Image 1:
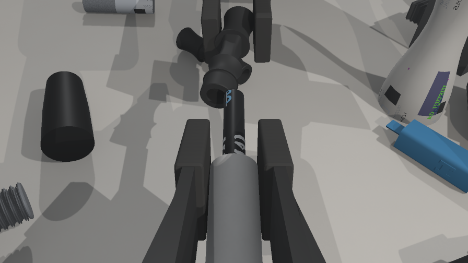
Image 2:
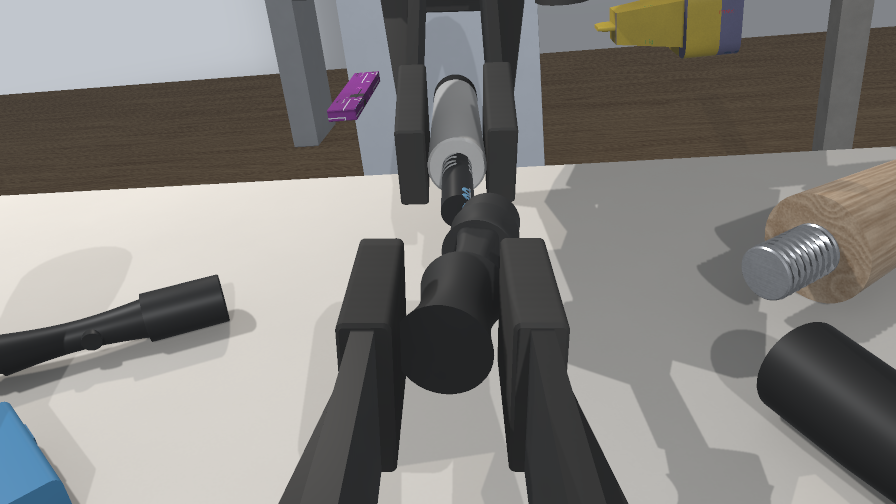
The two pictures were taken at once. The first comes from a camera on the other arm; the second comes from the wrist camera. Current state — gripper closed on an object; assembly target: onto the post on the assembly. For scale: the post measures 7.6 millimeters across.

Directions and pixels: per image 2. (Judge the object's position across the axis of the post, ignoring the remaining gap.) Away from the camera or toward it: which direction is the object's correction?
Toward the camera.
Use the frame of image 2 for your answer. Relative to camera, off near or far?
Far
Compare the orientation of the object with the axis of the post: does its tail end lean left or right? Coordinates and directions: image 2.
Left
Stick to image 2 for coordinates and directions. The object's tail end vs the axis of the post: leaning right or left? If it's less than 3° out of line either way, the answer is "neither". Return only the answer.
Left
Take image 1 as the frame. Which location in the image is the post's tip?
(234, 96)
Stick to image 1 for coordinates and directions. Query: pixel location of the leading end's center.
(216, 96)
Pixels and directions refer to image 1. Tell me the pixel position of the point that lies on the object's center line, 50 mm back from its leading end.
(238, 25)
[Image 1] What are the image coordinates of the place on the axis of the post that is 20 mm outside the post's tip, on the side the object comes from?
(234, 63)
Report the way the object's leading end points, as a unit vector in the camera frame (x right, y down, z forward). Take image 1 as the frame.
[-0.18, 0.73, -0.66]
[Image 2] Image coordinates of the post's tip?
(458, 211)
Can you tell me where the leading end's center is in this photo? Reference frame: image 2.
(489, 221)
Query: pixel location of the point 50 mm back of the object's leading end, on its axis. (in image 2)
(447, 337)
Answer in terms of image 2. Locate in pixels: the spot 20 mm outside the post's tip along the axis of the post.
(459, 247)
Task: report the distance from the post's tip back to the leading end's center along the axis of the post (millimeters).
2 mm
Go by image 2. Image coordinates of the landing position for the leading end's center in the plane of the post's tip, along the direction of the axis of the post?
(489, 218)
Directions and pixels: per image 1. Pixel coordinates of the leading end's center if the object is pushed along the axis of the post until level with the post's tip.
(216, 99)
